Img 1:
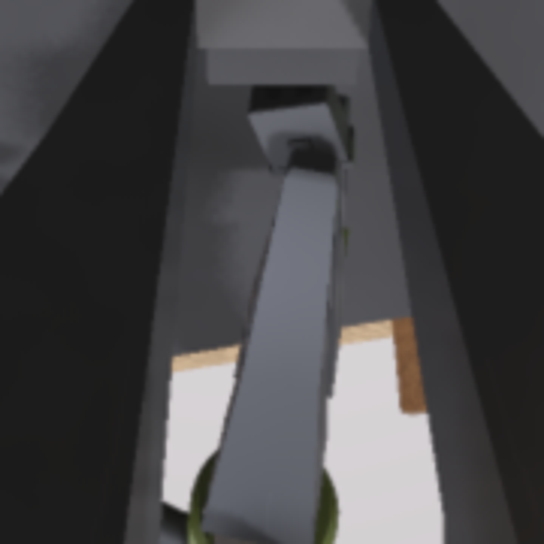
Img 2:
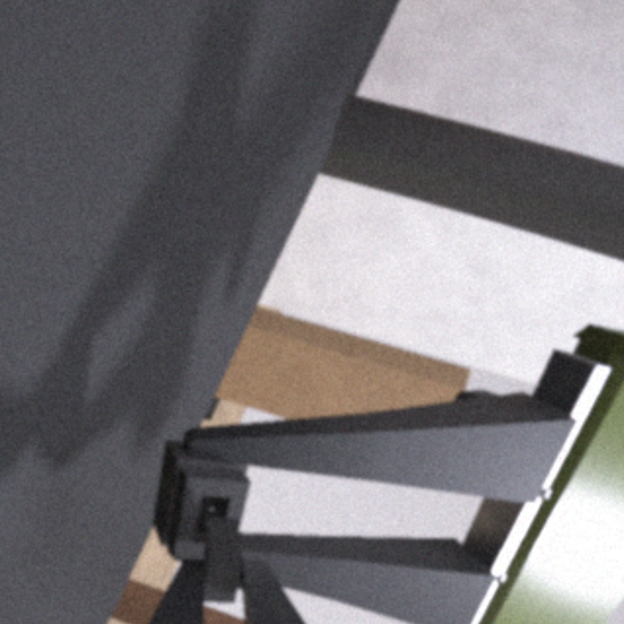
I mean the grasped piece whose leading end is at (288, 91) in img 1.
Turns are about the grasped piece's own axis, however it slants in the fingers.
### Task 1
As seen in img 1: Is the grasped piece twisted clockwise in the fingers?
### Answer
No

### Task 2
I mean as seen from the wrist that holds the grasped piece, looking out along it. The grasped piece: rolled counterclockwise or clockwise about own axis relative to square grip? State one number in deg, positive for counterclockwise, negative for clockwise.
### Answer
-5

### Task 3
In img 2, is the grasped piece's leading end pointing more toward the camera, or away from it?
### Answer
Away

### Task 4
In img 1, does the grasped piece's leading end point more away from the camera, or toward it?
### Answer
Toward
